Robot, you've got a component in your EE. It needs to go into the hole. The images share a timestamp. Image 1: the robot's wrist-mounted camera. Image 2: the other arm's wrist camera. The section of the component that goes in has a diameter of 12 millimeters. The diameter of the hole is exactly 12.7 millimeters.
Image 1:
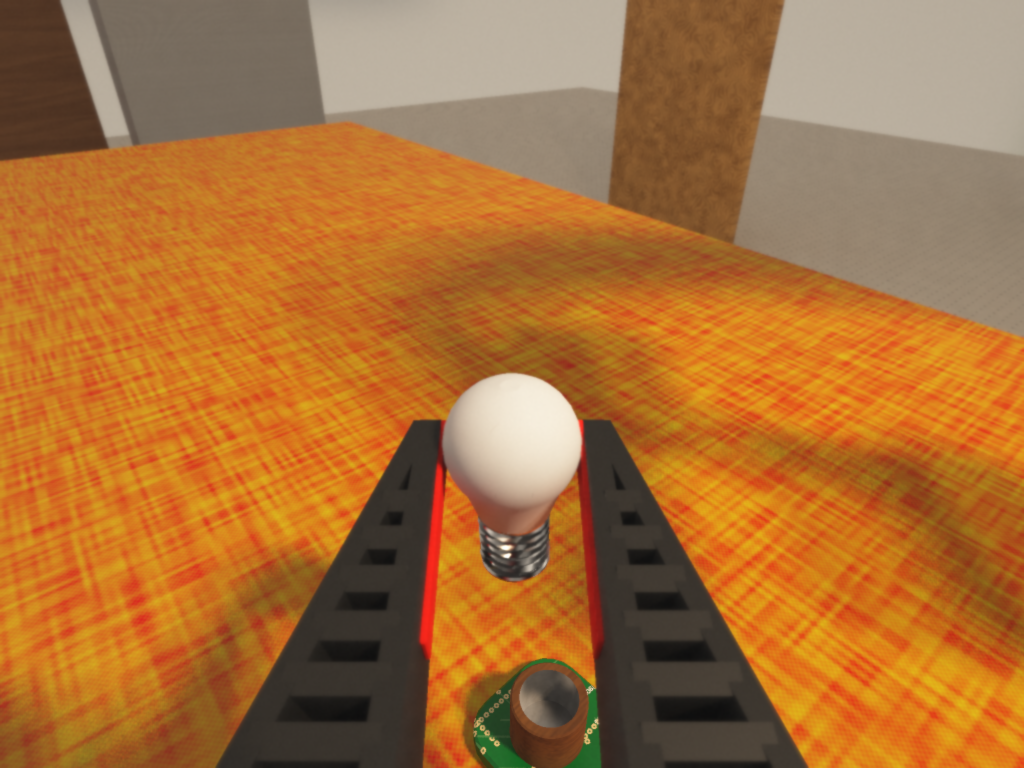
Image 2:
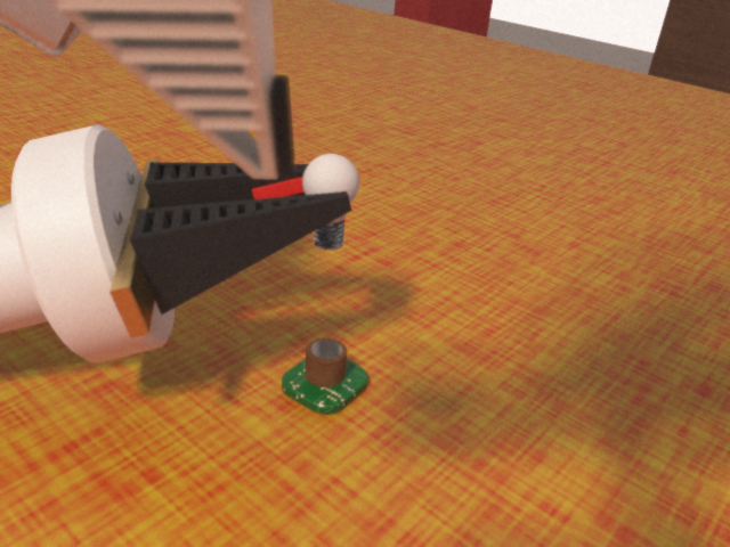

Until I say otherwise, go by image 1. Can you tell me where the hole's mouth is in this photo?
x=549, y=697
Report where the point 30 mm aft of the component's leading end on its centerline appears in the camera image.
x=511, y=416
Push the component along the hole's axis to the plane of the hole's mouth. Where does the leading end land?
x=512, y=701
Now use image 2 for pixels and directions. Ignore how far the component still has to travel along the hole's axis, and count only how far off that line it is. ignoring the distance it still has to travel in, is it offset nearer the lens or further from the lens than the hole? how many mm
further from the lens, 7.6 mm
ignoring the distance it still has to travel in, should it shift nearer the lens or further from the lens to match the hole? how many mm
nearer the lens, 7.6 mm
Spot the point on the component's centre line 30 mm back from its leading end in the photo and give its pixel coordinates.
x=331, y=169
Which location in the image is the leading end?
x=328, y=243
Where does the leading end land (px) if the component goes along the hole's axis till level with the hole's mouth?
x=322, y=337
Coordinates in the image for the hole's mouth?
x=326, y=349
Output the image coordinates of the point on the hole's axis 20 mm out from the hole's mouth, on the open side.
x=329, y=308
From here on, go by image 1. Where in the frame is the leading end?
x=515, y=556
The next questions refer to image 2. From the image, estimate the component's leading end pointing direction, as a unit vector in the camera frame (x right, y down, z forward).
[-0.06, 0.88, 0.48]
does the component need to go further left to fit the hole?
no
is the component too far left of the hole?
yes
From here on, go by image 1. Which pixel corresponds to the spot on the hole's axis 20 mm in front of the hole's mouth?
x=553, y=639
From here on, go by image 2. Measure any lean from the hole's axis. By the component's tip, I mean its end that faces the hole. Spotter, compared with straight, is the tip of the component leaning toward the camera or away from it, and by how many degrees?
Toward the camera, 2°
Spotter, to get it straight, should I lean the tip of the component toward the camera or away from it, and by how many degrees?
Away from the camera, 2°
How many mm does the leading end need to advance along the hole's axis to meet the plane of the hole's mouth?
44.5 mm
